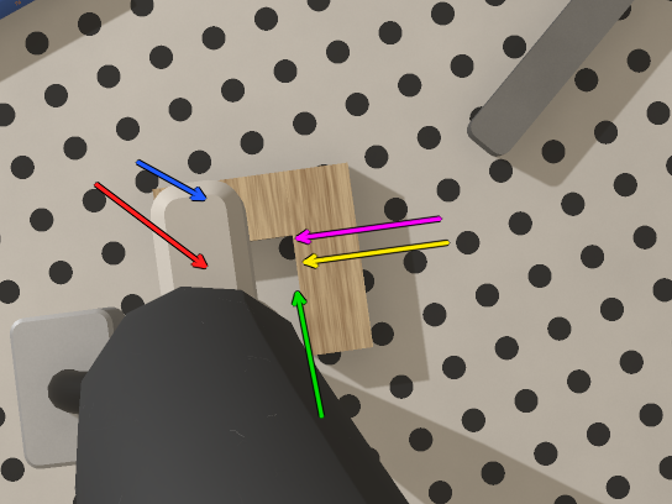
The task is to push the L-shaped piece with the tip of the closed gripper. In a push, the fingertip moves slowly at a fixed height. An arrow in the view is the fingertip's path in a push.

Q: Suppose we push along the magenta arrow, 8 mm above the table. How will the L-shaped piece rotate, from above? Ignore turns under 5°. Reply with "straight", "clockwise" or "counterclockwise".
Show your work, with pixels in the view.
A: The push goes from (439, 218) to (298, 238).
In the view, it goes mostly left.
The center of mass is at (284, 239).
The push's line passes through the center of mass.
Pushing left, through the center of mass, slides it with almost no turn.
Answer: straight
